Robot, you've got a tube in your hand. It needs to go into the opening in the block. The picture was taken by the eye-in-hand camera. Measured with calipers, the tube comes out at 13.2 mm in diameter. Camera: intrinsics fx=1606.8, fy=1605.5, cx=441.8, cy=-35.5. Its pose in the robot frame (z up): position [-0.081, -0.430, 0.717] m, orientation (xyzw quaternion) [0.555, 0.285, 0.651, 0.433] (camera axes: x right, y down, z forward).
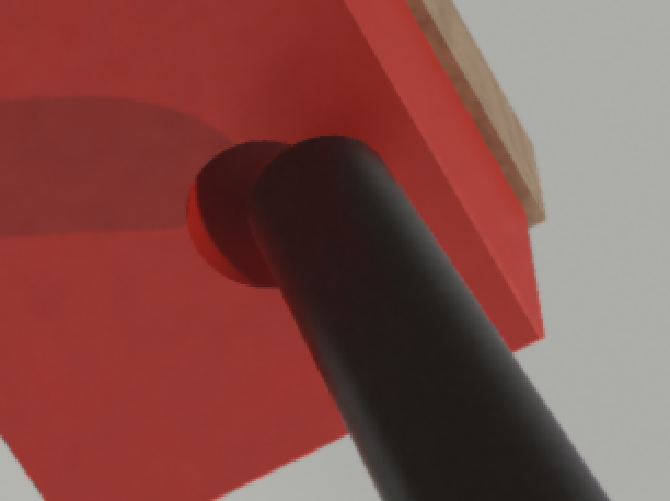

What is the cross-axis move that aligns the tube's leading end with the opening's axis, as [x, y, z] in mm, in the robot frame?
[0.0, -7.3, 1.4]
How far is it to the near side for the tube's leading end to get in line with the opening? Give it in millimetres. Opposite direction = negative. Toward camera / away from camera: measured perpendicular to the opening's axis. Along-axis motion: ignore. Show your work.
Tip at (320, 201), opening at (265, 215)
Gap along the axis ≈ 7.9 mm
Pushed straight in, it lands at (325, 168)
Its miss has a component of 57.4 px to the near side
Scale that way ≈ 9.94 px/mm
Offset = 57.4 / 9.94 = 5.8 mm
=> -5.8
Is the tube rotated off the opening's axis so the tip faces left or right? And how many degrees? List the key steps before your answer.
Tip at (320, 201)
30 mm back along its center line: (439, 408)
If it were straight, that would be at (293, 366)
The difference has a component of 153.1 px right
At about 13.93 px/mm, that's 153.1 / 13.93 = 11.0 mm
Its rear end leans asin(11.0 / 30) = 22° that way, so its tip points left
=> left, 22°
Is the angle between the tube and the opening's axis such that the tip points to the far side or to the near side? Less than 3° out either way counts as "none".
near side
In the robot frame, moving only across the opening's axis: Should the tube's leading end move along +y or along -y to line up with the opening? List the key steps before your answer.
Move right ≈ -4.6 mm, along [0.00, 0.76, 0.65]
Move to the far side ≈ 5.8 mm, along [0.00, -0.65, 0.76]
y: -4.6 × 0.76 + 5.8 × -0.65 = -7.3 mm
=> -y
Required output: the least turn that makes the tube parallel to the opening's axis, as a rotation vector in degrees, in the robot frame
[0, -17, 13]
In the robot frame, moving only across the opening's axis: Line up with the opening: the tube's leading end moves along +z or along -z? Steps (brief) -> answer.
Move right ≈ -4.6 mm, along [0.00, 0.76, 0.65]
Move to the far side ≈ 5.8 mm, along [0.00, -0.65, 0.76]
z: -4.6 × 0.65 + 5.8 × 0.76 = 1.4 mm
=> +z
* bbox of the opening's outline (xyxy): [186, 141, 344, 287]
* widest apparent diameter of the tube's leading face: 150 px
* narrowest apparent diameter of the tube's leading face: 121 px
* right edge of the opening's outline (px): (343, 230)
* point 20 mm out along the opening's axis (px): (242, 312)
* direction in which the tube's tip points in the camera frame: [-0.35, -0.38, 0.86]
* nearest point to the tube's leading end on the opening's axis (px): (257, 250)
